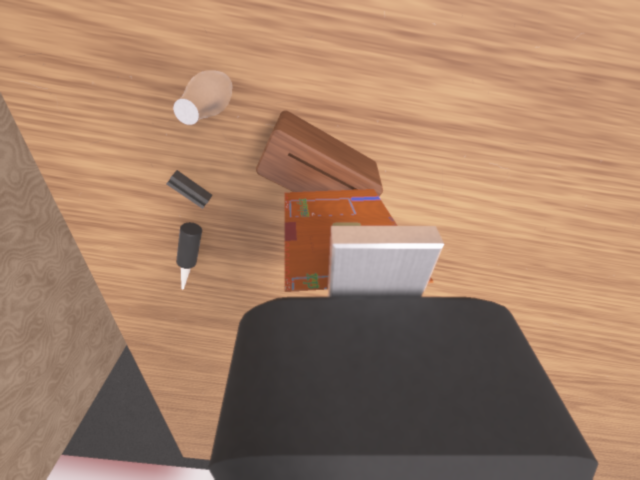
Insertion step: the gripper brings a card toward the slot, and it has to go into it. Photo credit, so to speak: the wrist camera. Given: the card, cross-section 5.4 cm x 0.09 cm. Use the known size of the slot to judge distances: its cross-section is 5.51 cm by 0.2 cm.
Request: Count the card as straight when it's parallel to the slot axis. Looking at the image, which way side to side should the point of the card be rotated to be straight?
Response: Right
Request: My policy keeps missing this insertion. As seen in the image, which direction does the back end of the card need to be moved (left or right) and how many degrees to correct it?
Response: Left, 8 degrees
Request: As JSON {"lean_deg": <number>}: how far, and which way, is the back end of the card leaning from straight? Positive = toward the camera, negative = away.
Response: {"lean_deg": 7}
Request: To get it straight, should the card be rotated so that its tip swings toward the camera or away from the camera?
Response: Toward the camera
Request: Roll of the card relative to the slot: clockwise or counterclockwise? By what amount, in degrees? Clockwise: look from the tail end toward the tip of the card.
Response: Counterclockwise, 29°
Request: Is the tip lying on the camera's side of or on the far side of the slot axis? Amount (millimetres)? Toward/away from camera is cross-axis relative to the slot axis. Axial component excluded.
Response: Far side, 7.4 mm
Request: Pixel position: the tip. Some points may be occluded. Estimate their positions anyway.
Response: (329, 191)
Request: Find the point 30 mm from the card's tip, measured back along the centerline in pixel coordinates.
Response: (337, 214)
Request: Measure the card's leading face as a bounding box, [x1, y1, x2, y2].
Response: [287, 188, 371, 193]
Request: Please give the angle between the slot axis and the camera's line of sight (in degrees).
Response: 27°
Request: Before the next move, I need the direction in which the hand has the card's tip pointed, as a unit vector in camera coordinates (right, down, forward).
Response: [-0.08, -0.55, 0.83]
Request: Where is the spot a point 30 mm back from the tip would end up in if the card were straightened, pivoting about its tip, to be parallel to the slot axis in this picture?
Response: (329, 220)
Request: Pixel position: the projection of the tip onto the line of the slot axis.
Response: (329, 180)
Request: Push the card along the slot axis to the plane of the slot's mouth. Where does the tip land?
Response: (329, 186)
